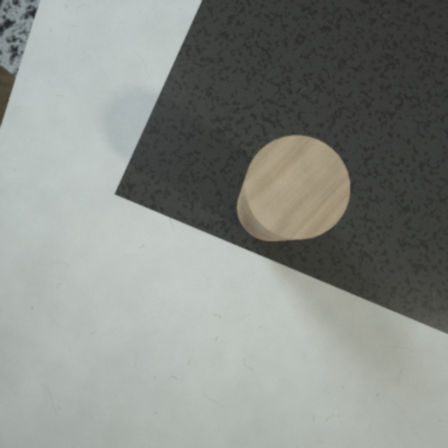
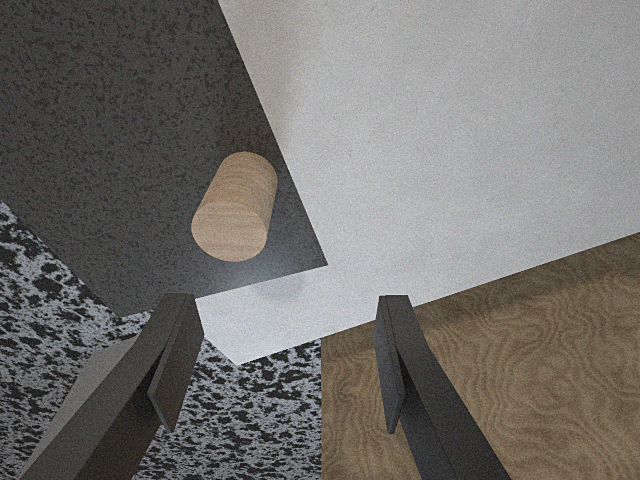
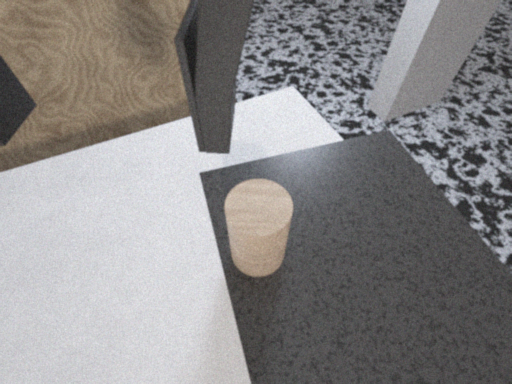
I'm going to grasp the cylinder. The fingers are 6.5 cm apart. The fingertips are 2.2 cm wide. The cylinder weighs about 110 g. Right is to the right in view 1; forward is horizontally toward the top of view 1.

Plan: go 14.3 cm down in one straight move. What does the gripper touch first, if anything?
Nothing
